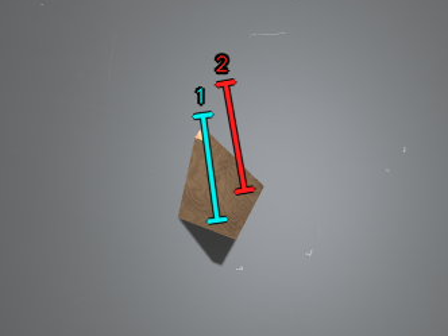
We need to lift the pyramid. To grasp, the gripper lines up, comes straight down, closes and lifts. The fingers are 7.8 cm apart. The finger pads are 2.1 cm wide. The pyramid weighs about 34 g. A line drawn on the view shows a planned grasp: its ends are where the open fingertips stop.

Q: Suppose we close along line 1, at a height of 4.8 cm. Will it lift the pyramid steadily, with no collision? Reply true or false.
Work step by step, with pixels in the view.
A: Open fingertips: (202, 115) and (217, 220)
Way in: clear.
The fingers overlap it by 2.9 cm from their tips.
Width at the pads: 2.7 cm
Once gripped, the pads press on it about 20° from head-on.
Weight: about 34 g
Center of mass: (216, 185), 0.0 cm horizontally from the middle of where it's gripped
The pads can hold that.
Answer: true
